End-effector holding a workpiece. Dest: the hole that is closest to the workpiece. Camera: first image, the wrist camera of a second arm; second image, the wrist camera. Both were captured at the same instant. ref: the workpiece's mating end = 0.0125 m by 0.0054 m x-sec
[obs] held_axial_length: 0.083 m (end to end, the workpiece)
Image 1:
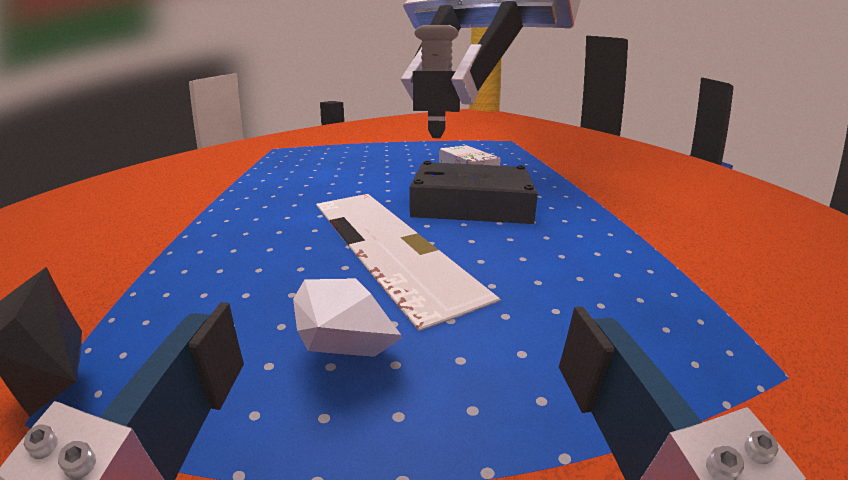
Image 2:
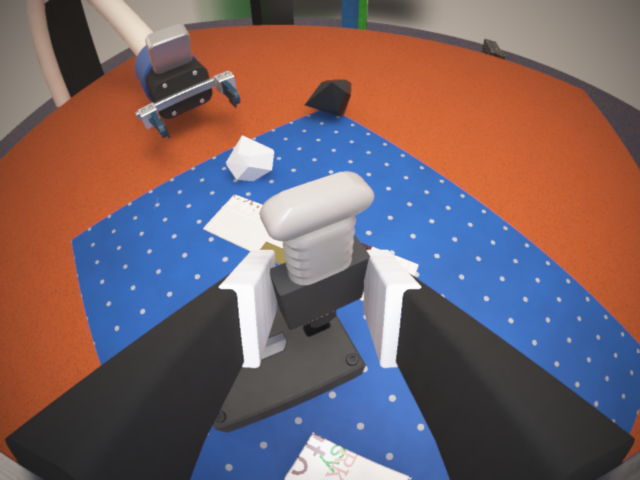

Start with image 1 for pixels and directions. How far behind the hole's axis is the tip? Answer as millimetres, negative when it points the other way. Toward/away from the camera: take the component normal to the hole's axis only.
8.8
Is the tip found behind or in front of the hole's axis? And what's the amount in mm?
8.8 mm behind
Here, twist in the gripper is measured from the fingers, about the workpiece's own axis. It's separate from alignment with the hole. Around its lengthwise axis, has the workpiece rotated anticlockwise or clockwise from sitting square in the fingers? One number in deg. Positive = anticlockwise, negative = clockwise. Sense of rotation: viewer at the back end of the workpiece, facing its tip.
26.1
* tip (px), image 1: (436, 137)
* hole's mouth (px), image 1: (434, 173)
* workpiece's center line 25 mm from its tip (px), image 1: (436, 104)
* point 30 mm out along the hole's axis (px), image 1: (434, 133)
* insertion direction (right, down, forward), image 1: [0.01, 0.90, 0.43]
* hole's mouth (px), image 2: (316, 326)
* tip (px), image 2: (321, 322)
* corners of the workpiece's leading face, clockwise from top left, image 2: (314, 323), (326, 317), (329, 322), (317, 327)
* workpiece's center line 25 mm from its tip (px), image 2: (321, 298)
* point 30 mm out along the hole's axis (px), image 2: (314, 302)
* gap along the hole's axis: 24.8 mm
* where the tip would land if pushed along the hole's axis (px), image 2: (322, 340)
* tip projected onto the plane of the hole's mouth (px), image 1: (436, 169)
